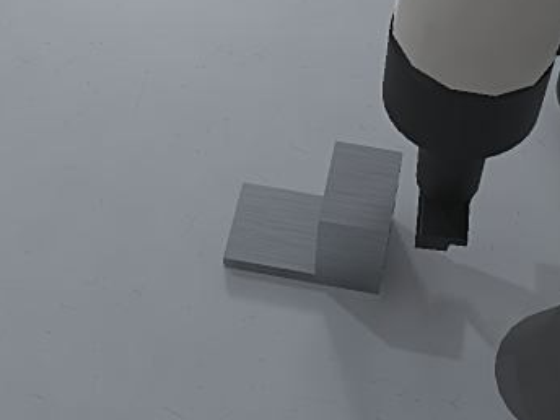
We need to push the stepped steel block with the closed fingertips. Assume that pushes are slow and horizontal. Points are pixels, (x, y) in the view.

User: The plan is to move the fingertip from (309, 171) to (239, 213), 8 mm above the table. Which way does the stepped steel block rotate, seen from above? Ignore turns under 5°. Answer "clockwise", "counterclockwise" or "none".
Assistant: counterclockwise
